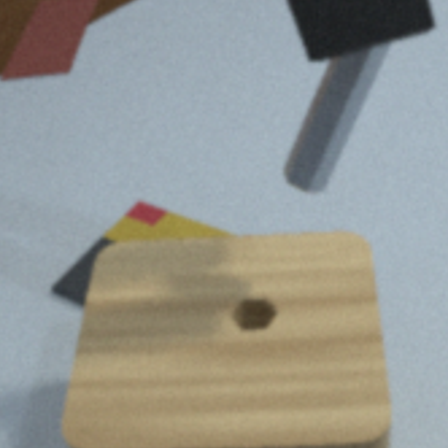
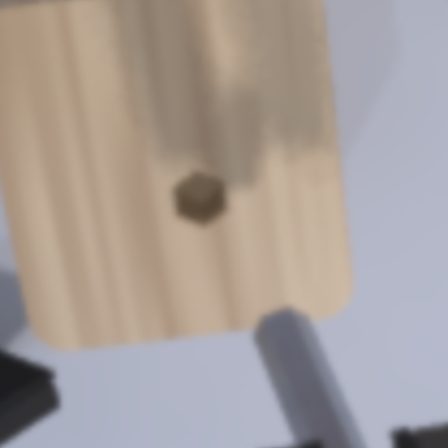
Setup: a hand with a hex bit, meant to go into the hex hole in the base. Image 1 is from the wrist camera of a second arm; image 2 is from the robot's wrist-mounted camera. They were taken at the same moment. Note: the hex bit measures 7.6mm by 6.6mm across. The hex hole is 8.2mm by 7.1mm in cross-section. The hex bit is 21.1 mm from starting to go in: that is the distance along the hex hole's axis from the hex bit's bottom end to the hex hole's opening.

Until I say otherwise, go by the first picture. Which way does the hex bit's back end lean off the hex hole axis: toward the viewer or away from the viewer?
away
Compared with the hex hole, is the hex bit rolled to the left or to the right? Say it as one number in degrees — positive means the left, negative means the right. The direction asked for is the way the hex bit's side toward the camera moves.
22
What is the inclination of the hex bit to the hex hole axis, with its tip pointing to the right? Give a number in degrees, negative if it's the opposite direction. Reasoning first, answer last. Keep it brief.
Tip at [302, 183]
20 mm back along its center line: [350, 73]
If it were straight, that would be at [297, 76]
The difference has a component of 54.9 px to the right
At about 6.65 px/mm, that's 54.9 / 6.65 = 8.3 mm
Its back end leans asin(8.3 / 20) = 25° that way, so its tip points to the left
Answer: -25
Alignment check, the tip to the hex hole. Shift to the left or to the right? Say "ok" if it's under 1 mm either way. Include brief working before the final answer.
Tip at [302, 183], hex hole at [253, 312]
Gap along the axis ≈ 21.1 mm
Pushed straight in, it lands at [306, 275]
Its miss has a component of 56.5 px to the right
Scale that way ≈ 5.67 px/mm
Offset = 56.5 / 5.67 = 10.0 mm
Answer: left
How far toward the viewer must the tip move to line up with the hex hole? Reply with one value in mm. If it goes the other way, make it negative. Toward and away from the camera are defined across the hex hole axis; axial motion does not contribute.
8.0
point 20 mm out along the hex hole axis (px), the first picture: [242, 225]
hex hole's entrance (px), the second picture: [199, 199]
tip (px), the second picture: [279, 323]
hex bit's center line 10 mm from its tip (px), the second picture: [304, 384]
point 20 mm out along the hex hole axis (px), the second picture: [201, 262]
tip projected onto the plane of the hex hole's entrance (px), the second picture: [268, 252]
